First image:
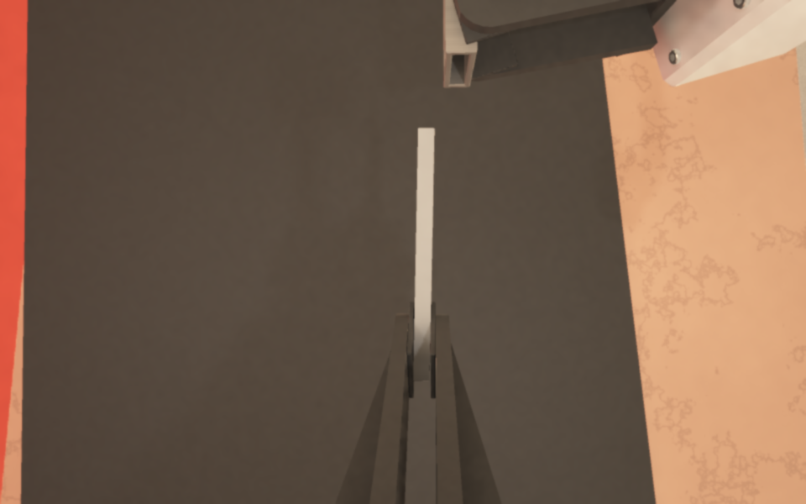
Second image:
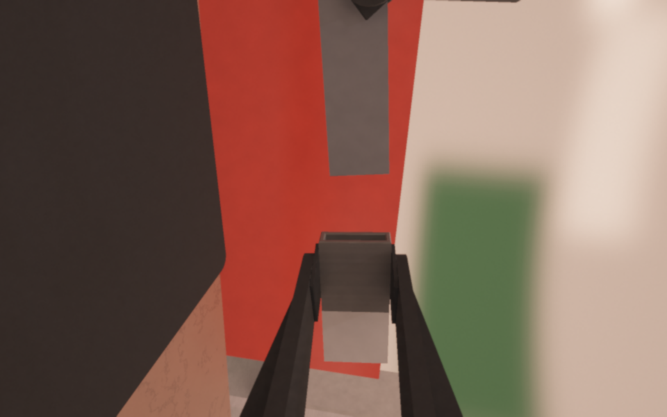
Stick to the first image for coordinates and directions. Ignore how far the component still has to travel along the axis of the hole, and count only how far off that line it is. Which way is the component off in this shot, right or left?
It's off to the left.

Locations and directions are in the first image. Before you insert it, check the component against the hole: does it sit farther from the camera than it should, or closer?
Closer

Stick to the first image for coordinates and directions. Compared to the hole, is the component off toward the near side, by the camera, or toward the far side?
Toward the near side, 1.7 mm.

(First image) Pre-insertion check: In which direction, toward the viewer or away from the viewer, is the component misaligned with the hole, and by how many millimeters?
Toward the viewer, 1.7 mm

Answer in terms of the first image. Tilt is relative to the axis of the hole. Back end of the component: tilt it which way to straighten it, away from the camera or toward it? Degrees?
Toward the camera, 2°
